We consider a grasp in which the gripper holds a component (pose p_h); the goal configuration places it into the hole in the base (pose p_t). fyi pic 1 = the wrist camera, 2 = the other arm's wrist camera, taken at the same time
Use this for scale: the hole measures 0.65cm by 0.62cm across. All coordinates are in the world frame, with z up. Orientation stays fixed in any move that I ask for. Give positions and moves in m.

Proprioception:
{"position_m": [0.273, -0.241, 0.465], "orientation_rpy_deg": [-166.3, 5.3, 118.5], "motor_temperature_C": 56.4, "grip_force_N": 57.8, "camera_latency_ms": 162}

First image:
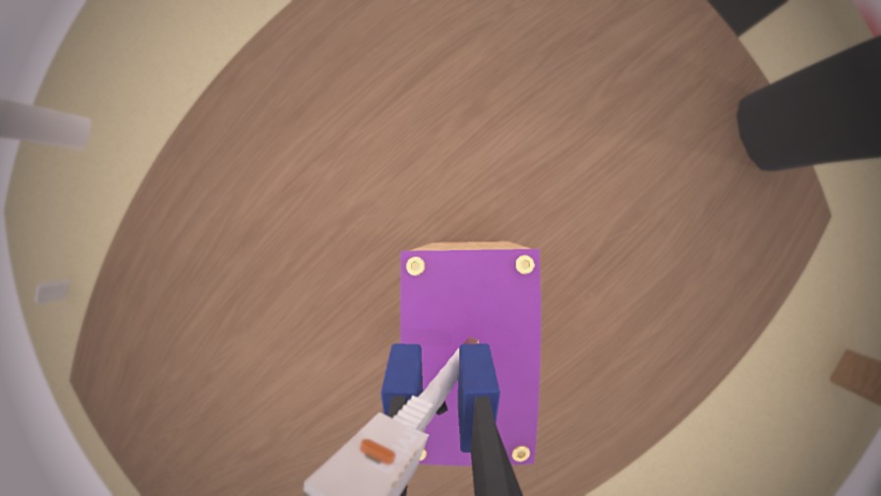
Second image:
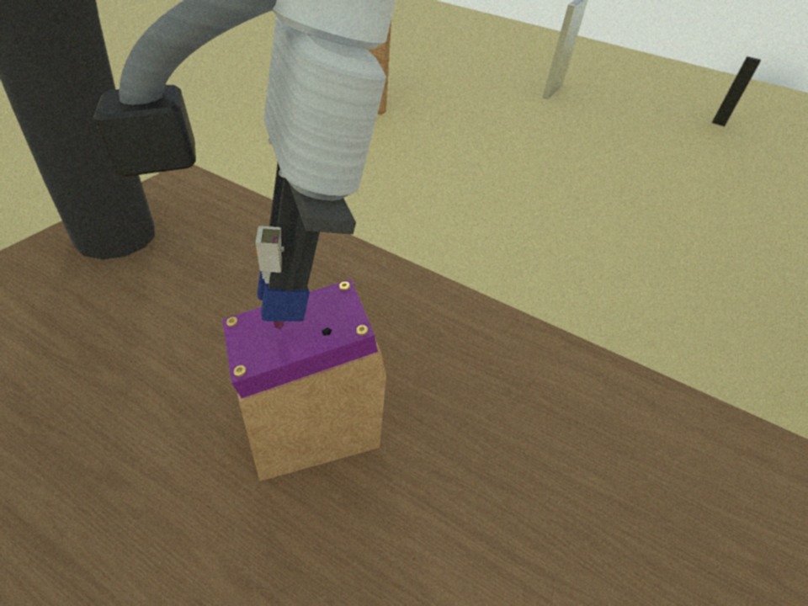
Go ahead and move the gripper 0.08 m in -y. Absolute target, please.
[0.273, -0.321, 0.465]
